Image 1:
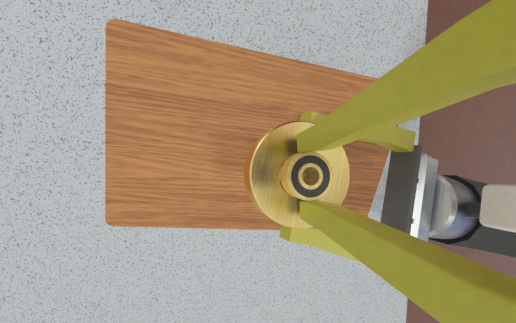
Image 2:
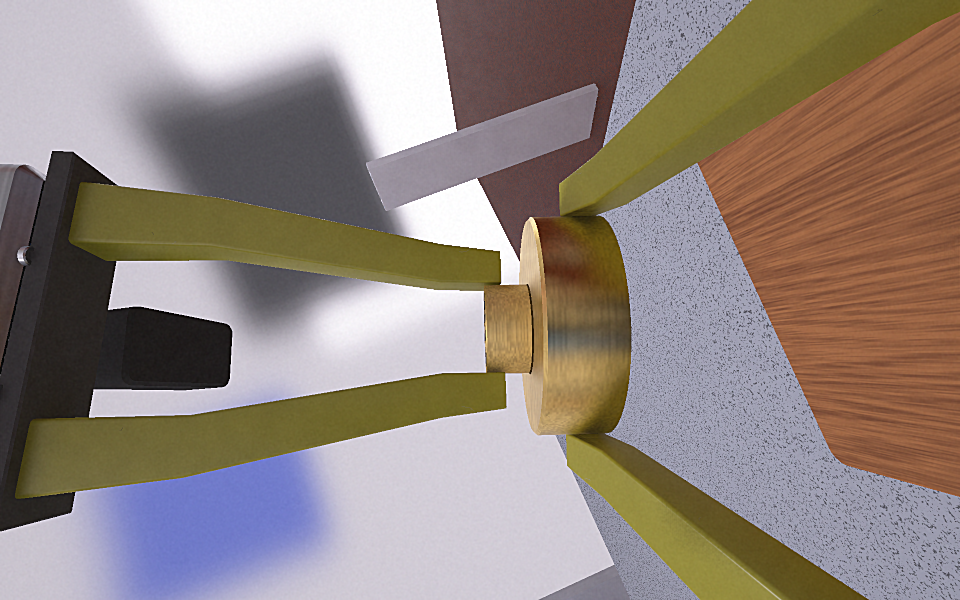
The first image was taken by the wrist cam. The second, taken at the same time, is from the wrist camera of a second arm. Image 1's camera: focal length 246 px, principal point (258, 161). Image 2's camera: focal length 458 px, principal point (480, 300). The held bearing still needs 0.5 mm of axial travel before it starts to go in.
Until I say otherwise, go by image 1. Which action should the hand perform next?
It's lined up and straight, so slide it straight in.
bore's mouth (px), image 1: (301, 175)
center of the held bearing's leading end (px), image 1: (301, 175)
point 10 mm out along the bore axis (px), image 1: (308, 176)
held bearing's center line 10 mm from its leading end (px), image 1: (309, 176)
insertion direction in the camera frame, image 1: [-0.22, 0.04, 0.97]
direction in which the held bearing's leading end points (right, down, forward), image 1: [-0.22, 0.03, 0.97]
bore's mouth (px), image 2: (528, 328)
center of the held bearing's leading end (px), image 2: (526, 328)
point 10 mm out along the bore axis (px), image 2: (494, 329)
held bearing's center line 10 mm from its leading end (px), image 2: (492, 329)
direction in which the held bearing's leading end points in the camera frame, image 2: [1.00, -0.03, 0.01]
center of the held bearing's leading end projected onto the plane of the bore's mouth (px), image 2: (528, 328)
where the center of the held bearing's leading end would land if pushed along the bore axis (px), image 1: (301, 175)
